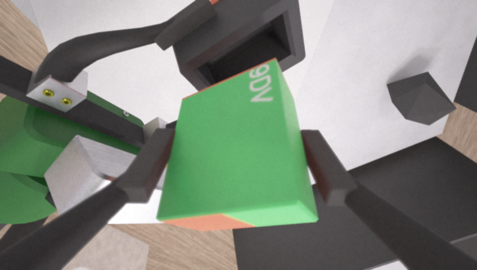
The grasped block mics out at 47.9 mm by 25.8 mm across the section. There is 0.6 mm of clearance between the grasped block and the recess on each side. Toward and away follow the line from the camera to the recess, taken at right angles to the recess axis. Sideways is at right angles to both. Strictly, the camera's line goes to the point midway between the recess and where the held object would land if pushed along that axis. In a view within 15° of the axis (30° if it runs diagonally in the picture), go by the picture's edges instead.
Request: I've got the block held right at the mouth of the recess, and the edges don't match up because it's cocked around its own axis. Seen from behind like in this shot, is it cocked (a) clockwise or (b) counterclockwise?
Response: b
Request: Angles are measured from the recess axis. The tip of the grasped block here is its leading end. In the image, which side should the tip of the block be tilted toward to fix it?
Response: Left
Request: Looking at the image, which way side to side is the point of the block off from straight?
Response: Right
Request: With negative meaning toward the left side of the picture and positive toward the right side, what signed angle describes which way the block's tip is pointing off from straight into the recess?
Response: +17.8°
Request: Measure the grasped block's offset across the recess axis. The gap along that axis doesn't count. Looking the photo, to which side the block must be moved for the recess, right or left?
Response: Right
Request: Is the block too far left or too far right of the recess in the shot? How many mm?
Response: Left, 12.9 mm
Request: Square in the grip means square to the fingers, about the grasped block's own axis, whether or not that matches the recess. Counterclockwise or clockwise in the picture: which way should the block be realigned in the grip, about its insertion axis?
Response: clockwise
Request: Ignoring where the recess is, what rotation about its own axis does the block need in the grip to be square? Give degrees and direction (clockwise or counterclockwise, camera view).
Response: 29.1° clockwise
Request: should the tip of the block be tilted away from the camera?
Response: no
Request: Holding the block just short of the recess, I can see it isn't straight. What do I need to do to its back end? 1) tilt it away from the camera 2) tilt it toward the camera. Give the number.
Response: 1
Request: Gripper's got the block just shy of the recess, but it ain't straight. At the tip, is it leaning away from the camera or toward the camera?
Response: Away
